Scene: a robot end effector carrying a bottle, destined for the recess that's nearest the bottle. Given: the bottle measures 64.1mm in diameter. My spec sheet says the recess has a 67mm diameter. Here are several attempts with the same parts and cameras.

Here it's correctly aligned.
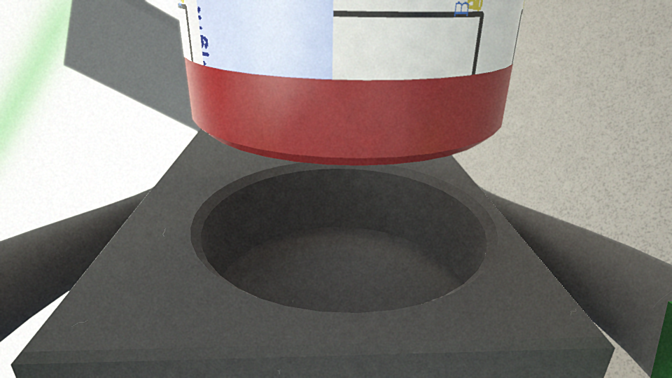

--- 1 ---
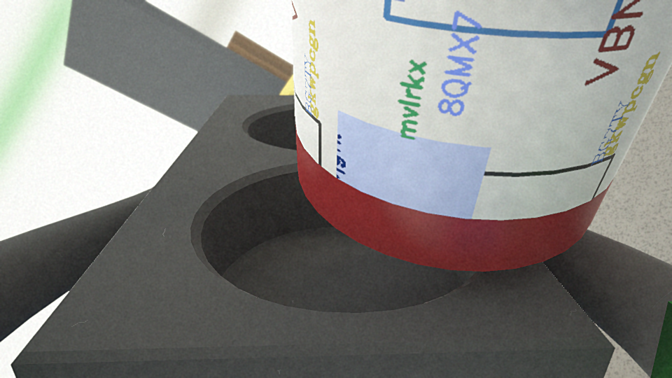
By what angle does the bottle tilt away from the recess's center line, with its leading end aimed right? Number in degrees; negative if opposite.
-2.0

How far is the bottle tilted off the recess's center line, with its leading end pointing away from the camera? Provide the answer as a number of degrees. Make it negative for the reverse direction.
12.2
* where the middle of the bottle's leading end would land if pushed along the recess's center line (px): (432, 215)
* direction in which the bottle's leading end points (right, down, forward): [-0.02, 0.80, 0.60]

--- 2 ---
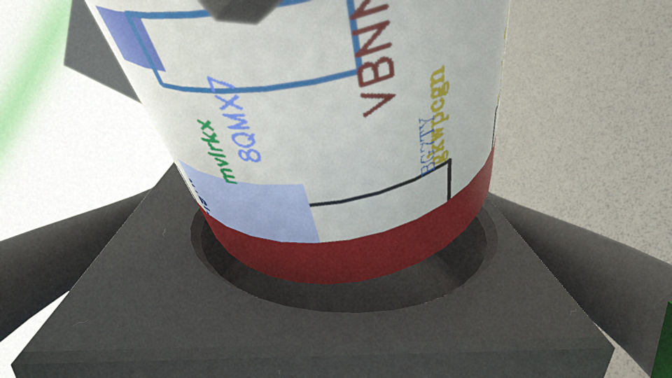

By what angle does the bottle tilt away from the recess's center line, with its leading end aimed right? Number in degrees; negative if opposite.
9.8

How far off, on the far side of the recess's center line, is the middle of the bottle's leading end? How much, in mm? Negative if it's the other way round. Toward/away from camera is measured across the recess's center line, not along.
0.0

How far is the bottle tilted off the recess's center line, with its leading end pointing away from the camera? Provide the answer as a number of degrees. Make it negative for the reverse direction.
18.7
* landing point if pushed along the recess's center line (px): (343, 213)
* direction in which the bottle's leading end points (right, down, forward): [0.17, 0.72, 0.68]

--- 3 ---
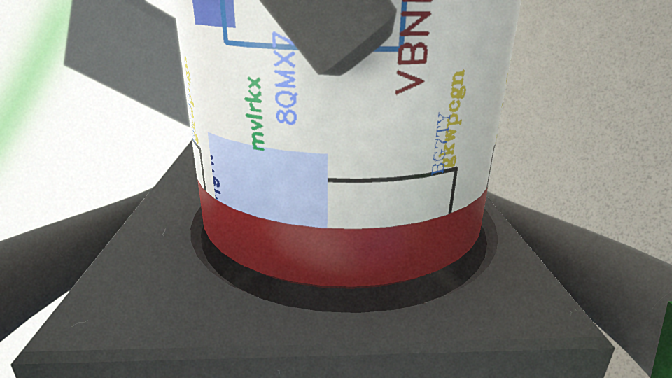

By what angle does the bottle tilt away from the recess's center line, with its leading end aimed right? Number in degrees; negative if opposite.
0.1

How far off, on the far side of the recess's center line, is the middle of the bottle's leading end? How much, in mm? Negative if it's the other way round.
0.0

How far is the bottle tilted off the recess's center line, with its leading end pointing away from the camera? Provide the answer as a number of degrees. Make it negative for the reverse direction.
-0.1
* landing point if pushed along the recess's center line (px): (341, 213)
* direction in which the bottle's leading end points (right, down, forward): [-0.01, 0.91, 0.42]

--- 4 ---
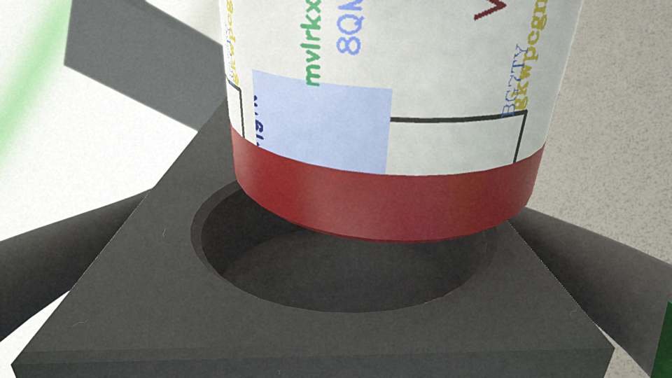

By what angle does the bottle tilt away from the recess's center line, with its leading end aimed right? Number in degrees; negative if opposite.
-0.8

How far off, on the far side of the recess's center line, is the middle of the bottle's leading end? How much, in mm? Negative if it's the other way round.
-0.8

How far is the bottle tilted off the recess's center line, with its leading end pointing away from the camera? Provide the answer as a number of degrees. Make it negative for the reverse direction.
2.4
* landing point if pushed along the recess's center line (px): (376, 216)
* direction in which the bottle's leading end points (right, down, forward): [-0.03, 0.89, 0.46]

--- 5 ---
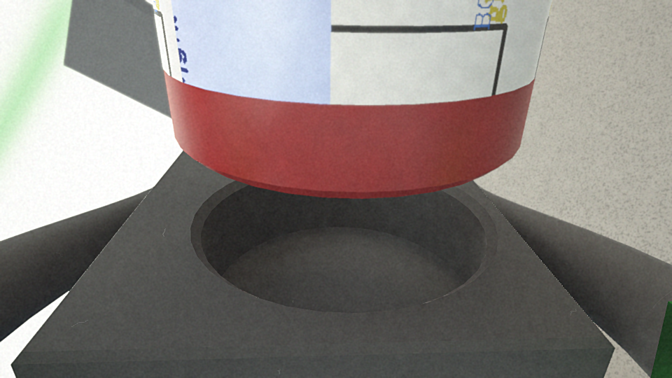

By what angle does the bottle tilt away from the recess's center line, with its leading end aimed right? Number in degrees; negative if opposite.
-0.1

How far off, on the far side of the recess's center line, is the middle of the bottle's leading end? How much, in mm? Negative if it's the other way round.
-9.7

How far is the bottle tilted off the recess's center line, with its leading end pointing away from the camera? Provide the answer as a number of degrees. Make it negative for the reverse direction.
1.6
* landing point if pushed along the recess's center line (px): (343, 233)
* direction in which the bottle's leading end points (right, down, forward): [-0.02, 0.90, 0.45]

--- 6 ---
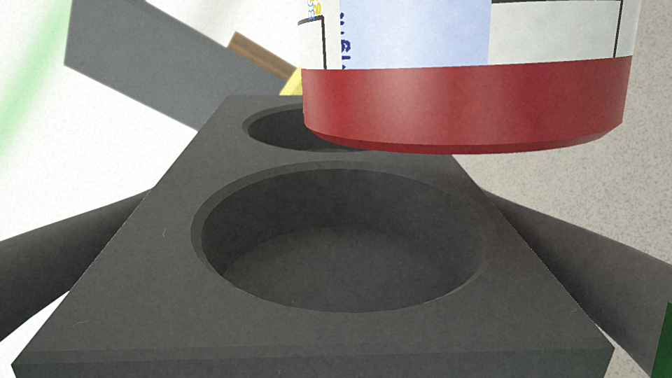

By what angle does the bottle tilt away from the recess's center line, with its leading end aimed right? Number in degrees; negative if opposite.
4.5

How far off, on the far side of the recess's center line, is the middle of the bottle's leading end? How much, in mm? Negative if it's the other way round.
4.0

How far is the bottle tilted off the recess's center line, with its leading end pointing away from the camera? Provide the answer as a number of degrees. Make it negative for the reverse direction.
-6.7
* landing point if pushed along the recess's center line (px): (437, 213)
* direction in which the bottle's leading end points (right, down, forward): [0.05, 0.95, 0.30]
